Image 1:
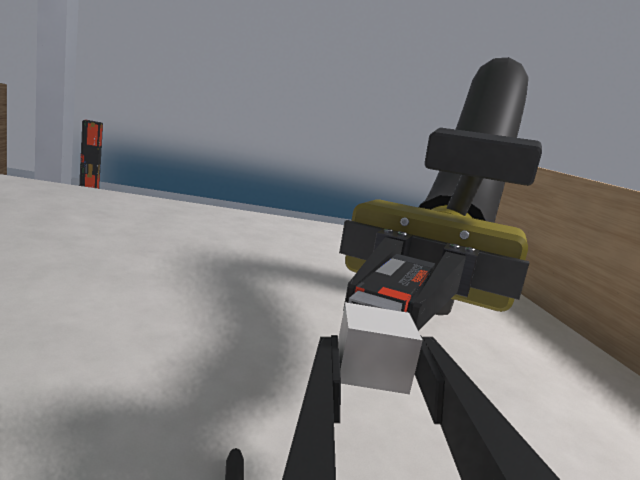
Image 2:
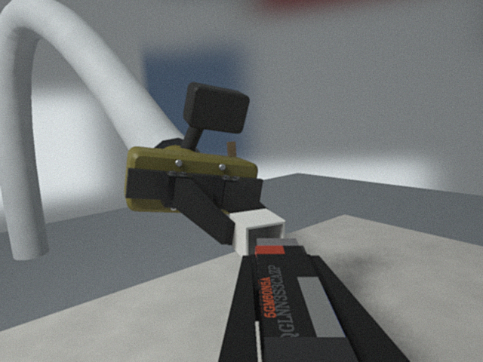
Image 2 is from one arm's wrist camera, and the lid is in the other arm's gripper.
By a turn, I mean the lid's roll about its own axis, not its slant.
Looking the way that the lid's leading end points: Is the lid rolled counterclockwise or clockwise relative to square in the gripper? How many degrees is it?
Clockwise, 10°
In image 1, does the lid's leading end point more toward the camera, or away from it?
Away
